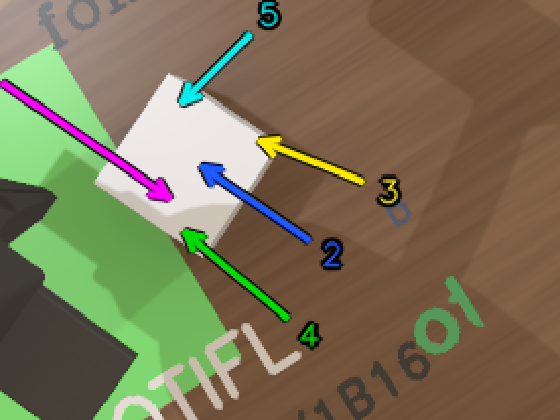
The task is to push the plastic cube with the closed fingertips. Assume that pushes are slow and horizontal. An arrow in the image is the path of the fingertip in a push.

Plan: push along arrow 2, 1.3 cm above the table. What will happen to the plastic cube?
It slides along with almost no turn.
